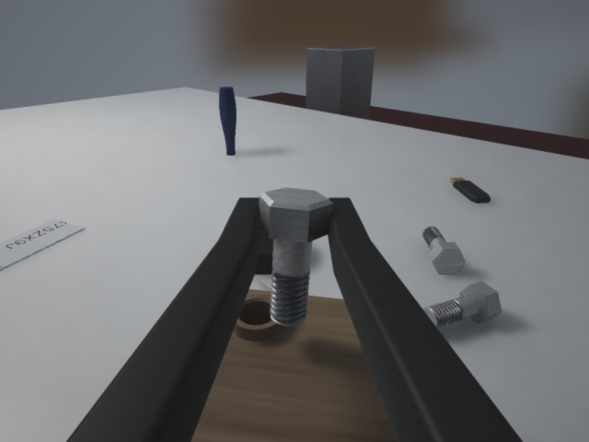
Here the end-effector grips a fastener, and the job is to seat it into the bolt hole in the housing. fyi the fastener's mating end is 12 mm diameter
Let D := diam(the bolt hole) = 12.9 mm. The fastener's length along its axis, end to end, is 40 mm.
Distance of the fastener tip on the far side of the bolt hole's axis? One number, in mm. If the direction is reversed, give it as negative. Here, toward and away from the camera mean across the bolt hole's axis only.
-9.4
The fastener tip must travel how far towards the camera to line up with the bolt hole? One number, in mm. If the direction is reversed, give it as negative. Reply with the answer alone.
-9.4
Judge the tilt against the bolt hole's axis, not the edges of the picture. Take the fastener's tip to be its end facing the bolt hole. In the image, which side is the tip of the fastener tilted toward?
Left
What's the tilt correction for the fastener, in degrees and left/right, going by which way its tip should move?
4° right
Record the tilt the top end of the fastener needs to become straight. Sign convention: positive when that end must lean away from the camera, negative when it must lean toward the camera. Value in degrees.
-7°
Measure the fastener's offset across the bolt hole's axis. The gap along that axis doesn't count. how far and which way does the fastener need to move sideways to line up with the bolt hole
10.2 mm left
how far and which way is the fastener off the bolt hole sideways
10.2 mm right
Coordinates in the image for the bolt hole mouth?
(257, 310)
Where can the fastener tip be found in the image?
(288, 316)
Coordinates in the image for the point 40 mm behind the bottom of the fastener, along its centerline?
(295, 196)
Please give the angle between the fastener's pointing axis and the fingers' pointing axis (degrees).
97°
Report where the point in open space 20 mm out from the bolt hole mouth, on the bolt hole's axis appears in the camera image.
(254, 261)
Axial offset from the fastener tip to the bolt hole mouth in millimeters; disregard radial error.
4.6 mm
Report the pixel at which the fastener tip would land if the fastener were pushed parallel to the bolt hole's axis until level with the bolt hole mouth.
(288, 328)
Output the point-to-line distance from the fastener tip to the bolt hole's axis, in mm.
13.9 mm
